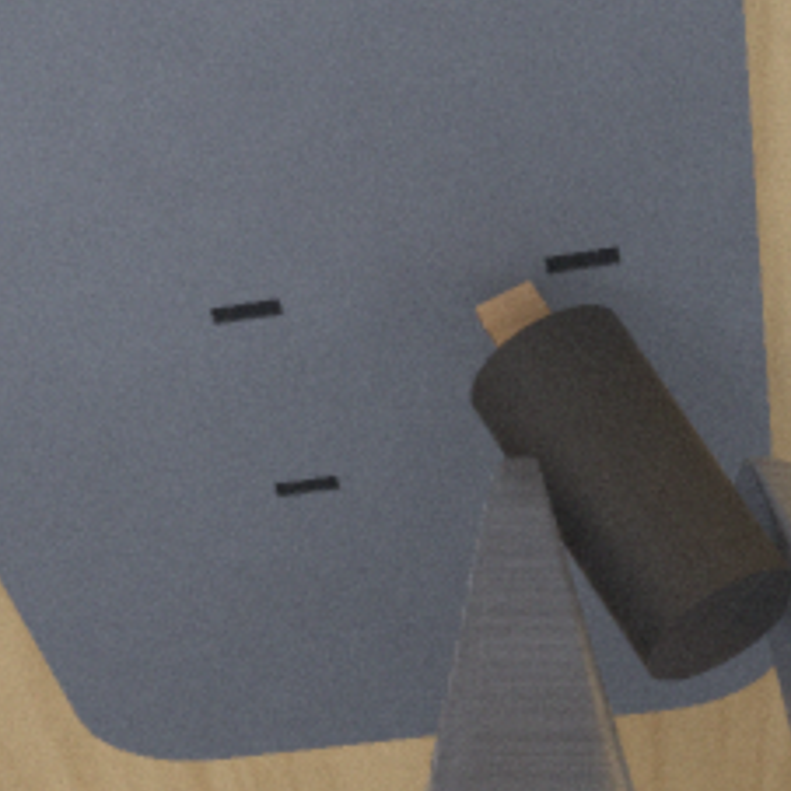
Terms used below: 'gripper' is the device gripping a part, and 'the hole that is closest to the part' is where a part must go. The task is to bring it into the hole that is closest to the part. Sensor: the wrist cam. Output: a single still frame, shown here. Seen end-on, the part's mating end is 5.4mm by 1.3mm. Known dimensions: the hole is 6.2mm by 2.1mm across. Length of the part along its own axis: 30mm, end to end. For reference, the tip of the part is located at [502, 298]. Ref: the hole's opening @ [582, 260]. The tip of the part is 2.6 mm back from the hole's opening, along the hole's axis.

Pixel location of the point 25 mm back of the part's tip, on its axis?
[680, 561]
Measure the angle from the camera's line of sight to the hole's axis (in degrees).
54°
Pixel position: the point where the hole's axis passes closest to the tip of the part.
[590, 286]
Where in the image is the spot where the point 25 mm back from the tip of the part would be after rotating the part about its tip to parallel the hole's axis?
[568, 590]
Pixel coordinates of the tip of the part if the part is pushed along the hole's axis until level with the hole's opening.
[497, 272]
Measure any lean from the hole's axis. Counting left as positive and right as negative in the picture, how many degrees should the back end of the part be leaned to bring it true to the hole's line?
20°
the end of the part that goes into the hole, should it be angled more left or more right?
right
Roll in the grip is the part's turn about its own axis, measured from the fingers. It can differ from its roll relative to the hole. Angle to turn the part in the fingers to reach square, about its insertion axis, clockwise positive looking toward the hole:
+16°
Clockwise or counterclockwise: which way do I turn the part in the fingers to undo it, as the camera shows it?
clockwise
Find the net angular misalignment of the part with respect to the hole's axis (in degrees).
20°
